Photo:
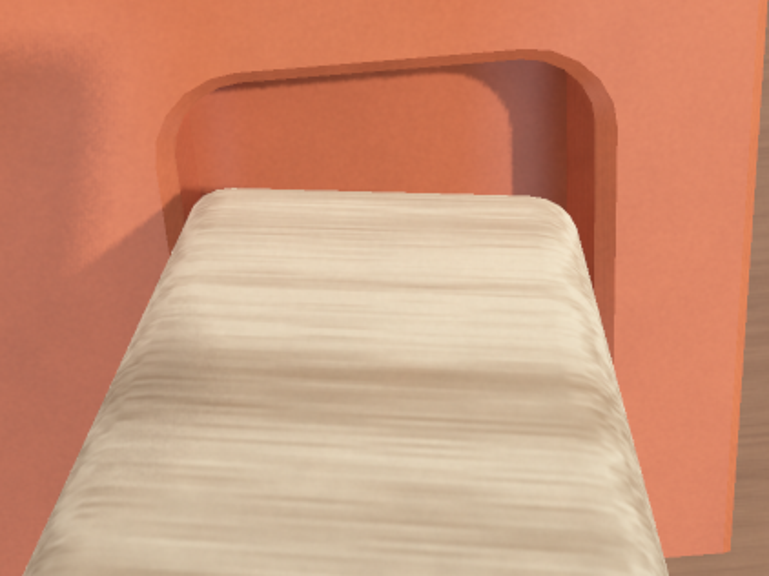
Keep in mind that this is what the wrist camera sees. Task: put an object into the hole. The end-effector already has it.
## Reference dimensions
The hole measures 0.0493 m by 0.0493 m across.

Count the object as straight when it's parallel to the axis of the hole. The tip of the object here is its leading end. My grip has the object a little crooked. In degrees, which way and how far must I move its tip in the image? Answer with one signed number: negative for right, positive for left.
6.8°
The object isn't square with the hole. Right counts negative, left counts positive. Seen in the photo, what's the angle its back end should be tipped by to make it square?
-6.8°
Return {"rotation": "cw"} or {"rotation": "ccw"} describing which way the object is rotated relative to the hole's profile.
{"rotation": "cw"}
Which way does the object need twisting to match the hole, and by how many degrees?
Counterclockwise, 3.3°
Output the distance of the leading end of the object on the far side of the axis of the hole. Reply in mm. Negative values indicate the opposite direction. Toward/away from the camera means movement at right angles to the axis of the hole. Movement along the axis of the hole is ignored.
5.8
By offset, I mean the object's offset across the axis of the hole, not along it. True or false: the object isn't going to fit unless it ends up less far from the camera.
True
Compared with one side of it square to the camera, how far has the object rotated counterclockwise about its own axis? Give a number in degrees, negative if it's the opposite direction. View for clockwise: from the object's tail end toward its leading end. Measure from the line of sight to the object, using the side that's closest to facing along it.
4.2
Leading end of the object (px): [379, 356]
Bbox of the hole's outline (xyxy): [162, 59, 600, 448]
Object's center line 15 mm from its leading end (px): [372, 453]
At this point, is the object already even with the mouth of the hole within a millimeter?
No
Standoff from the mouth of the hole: 8.6 mm
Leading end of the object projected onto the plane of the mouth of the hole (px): [375, 311]
